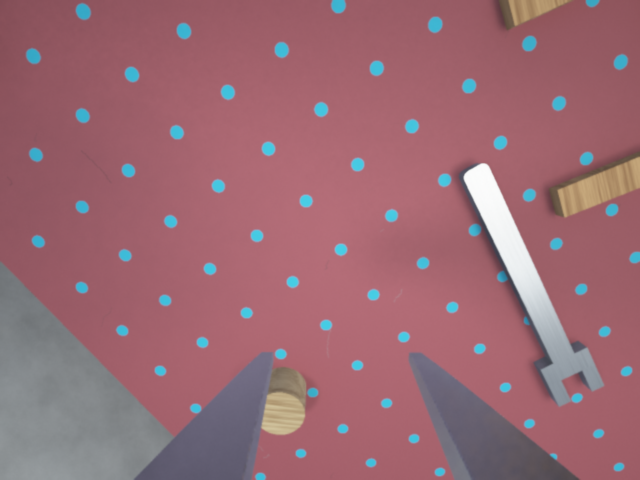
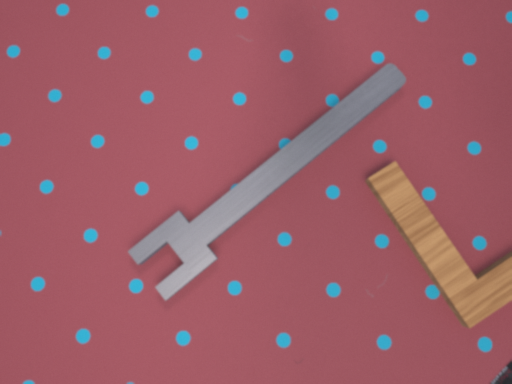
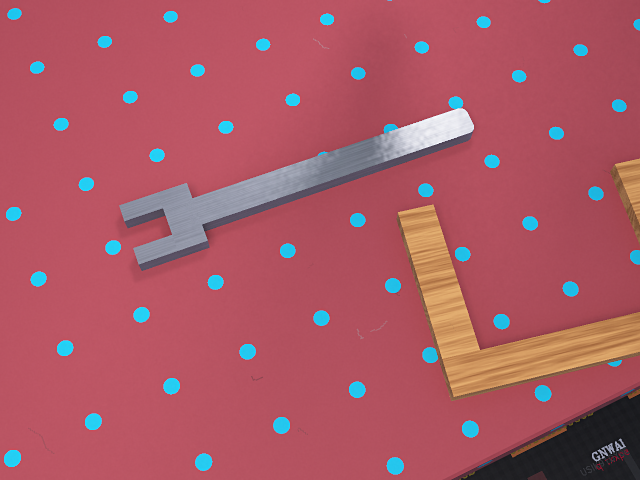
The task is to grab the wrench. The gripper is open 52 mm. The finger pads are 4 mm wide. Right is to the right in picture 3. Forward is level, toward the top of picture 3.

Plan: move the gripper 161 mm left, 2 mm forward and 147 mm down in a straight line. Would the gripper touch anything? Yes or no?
No
